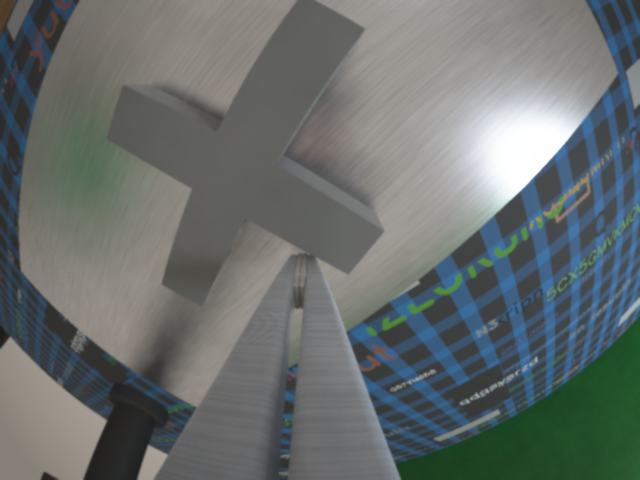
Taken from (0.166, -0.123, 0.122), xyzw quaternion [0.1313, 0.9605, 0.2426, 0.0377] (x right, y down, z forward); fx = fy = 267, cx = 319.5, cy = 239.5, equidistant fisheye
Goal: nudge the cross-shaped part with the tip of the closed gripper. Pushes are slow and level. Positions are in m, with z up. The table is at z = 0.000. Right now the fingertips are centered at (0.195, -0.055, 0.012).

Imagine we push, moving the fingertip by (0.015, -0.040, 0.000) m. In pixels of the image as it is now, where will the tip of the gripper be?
(245, 198)

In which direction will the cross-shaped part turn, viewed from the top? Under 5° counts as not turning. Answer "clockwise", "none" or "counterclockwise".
none

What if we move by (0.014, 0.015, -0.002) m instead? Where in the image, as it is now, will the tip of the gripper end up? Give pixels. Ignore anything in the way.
(288, 289)

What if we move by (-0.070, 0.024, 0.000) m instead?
(442, 269)

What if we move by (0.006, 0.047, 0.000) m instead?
(318, 328)

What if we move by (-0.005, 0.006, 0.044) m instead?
(313, 338)

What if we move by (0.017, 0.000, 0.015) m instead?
(266, 289)

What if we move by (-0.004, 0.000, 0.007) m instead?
(309, 270)
